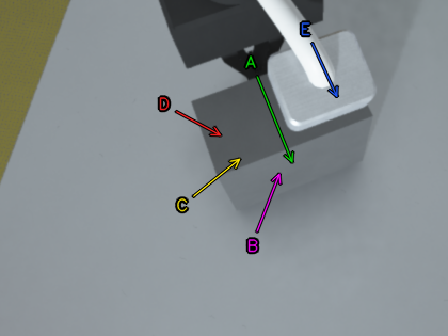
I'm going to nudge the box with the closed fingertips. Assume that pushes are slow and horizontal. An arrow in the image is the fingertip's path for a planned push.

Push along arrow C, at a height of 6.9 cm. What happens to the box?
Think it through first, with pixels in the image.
The push goes from (193, 196) to (239, 159).
In the image, it goes mostly right.
The center of mass is at (285, 133). Projected to the push's height, it's at (283, 123).
The push's line passes through the center of mass.
Pushing right, through the center of mass, slides it with almost no turn.
Answer: It slides along with almost no turn.
